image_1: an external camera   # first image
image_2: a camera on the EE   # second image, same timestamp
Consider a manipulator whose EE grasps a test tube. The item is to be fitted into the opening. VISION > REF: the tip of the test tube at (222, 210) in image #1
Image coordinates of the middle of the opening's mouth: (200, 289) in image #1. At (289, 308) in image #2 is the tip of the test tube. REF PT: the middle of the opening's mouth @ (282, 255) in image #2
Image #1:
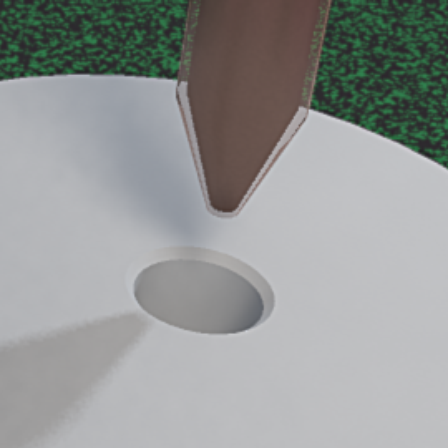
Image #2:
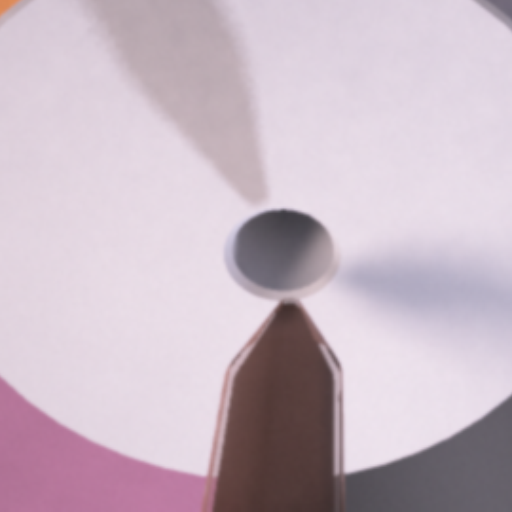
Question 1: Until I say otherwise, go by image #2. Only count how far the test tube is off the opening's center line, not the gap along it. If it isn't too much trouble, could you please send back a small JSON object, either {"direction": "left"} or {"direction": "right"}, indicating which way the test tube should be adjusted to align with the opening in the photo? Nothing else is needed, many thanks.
{"direction": "left"}
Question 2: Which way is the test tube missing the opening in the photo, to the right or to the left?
It's missing it to the right.
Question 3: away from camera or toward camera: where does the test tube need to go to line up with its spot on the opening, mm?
toward camera, 2.6 mm
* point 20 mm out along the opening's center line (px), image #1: (224, 179)
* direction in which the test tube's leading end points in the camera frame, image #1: [-0.12, 0.76, 0.64]
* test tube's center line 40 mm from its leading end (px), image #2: (275, 498)
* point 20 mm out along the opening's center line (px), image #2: (268, 323)
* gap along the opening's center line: 12.3 mm
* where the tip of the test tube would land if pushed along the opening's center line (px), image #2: (296, 267)
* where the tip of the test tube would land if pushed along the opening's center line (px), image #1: (208, 276)
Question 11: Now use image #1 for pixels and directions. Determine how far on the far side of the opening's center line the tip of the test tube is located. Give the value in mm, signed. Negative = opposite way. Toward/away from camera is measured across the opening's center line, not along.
4.2
